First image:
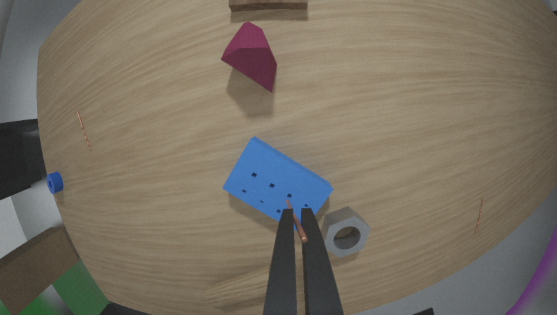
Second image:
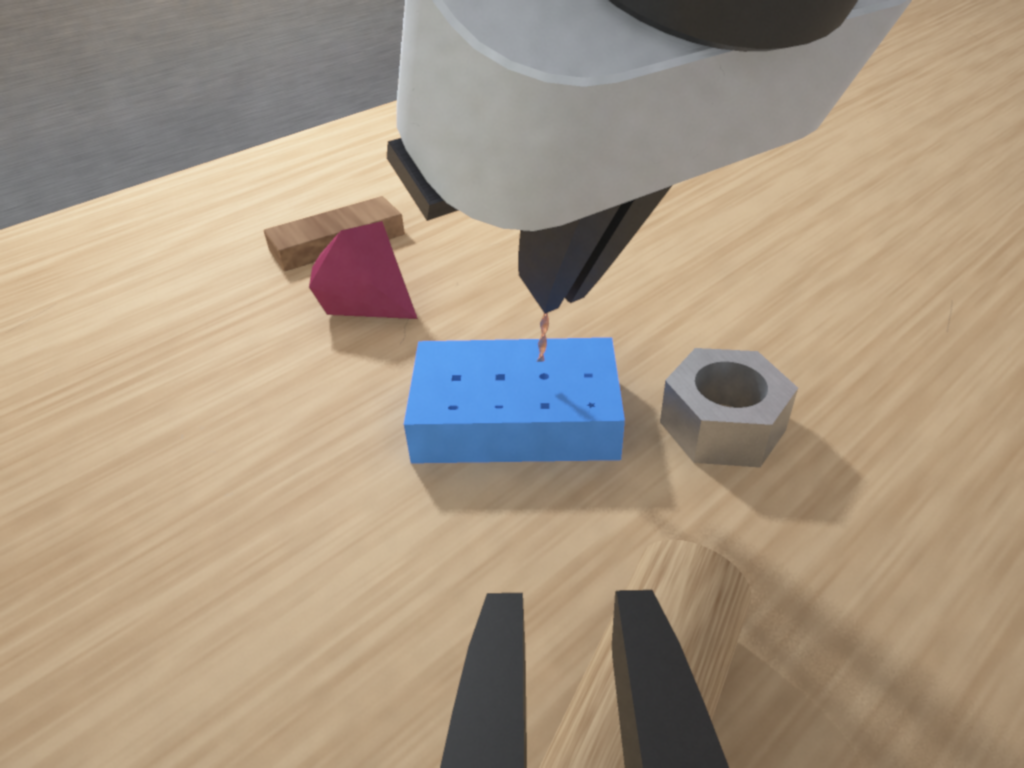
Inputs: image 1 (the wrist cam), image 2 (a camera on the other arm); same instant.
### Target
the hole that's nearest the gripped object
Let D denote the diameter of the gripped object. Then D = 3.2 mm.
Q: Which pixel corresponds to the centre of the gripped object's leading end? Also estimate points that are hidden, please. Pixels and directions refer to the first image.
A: (287, 200)
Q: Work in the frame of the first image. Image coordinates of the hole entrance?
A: (289, 196)
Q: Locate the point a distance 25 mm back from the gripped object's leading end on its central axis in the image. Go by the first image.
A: (293, 215)
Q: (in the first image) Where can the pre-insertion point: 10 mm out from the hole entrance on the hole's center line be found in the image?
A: (289, 201)
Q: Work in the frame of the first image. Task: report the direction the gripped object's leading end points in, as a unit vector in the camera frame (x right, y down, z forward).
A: [-0.12, -0.13, 0.98]
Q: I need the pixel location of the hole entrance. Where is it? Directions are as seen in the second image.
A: (544, 376)
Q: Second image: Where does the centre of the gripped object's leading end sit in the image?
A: (540, 360)
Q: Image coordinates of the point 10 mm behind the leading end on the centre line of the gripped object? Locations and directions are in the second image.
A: (543, 336)
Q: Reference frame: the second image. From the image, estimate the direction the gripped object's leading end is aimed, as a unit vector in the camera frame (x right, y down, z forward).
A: [-0.07, 0.83, 0.56]
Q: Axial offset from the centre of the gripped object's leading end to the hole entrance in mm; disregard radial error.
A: 7.9 mm
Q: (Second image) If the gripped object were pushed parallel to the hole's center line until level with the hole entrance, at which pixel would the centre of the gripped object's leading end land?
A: (540, 378)
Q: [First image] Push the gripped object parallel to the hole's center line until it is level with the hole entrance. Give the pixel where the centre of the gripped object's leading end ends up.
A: (287, 196)
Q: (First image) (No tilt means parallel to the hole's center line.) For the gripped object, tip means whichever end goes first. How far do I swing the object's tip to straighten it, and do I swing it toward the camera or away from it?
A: 2°, toward the camera
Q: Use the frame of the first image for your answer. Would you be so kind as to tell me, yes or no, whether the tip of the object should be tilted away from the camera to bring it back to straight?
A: No
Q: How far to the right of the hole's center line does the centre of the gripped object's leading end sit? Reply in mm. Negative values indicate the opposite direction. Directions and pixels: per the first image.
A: -1.6
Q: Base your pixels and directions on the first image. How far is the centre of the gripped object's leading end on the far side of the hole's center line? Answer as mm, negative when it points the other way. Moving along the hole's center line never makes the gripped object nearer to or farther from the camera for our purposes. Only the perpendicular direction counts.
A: +0.2
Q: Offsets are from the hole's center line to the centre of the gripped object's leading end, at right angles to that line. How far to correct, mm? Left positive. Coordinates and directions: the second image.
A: -1.2 mm
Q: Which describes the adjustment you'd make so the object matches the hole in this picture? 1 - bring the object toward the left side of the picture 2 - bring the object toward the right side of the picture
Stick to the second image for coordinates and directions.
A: 2
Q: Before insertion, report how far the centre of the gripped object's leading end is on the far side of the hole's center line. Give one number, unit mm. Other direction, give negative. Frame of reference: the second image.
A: -1.1
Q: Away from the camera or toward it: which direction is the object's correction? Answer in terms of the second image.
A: Away from the camera.
